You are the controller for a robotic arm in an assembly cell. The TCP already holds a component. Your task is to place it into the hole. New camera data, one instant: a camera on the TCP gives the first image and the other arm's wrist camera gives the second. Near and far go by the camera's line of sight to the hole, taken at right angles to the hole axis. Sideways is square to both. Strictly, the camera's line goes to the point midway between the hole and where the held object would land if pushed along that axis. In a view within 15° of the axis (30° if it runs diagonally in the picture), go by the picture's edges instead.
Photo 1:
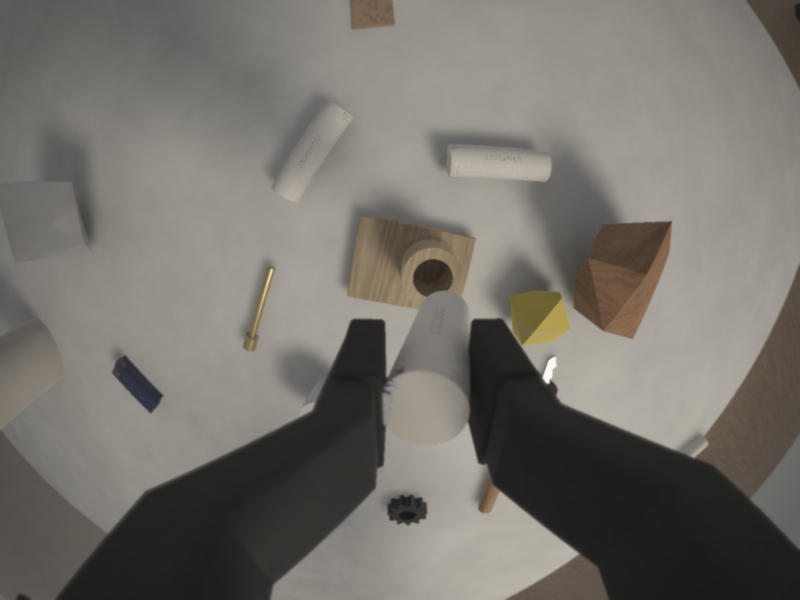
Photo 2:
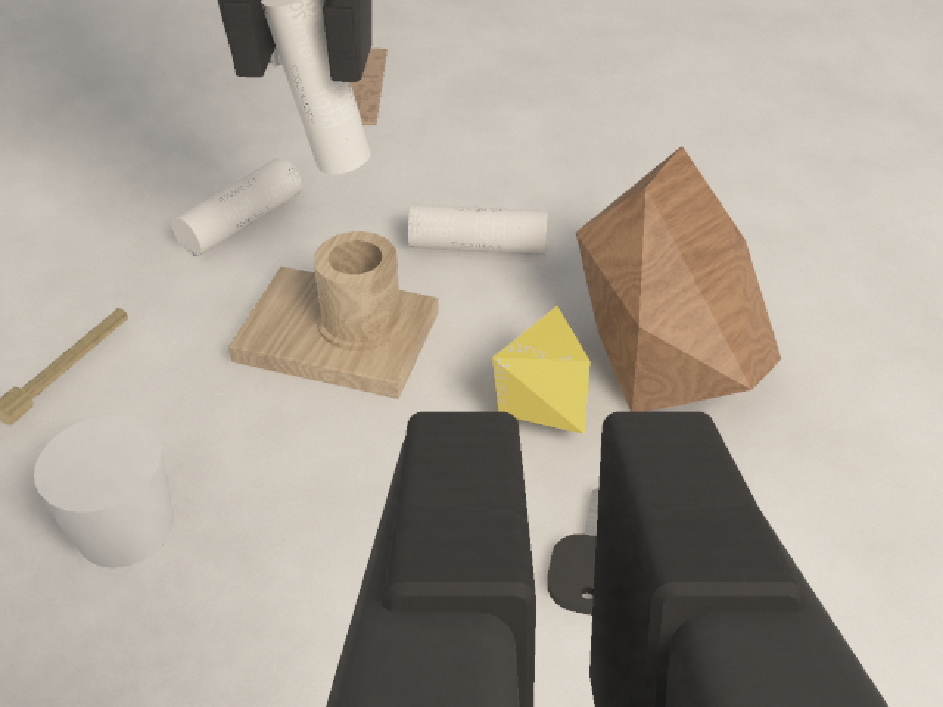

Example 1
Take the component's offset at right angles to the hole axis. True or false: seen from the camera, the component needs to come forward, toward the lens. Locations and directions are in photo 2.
False
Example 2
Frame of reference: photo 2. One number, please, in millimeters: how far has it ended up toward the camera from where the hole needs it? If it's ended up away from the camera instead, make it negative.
+2 mm
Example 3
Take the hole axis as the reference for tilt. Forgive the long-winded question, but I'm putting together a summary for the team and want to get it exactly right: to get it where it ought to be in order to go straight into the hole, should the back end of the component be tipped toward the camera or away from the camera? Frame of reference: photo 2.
Toward
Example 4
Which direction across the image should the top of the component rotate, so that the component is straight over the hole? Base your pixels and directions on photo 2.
Right
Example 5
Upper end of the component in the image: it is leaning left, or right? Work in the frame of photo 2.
left
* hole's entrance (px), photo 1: (433, 278)
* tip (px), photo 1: (444, 315)
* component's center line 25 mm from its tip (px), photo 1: (437, 347)
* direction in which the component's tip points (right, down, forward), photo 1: [0.20, -0.29, 0.94]
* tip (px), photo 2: (343, 158)
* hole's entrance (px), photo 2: (355, 257)
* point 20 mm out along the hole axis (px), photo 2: (350, 209)
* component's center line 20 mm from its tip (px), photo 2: (325, 100)
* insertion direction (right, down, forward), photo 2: [0.00, 0.70, 0.71]
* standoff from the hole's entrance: 41 mm
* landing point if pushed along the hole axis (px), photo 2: (354, 260)
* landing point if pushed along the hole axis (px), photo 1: (432, 282)
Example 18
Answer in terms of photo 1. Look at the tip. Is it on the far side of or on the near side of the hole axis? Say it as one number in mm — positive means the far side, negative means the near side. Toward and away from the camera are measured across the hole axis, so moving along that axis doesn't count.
2
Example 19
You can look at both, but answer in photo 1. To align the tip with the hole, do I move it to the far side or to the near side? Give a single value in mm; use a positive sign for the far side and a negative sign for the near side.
-2
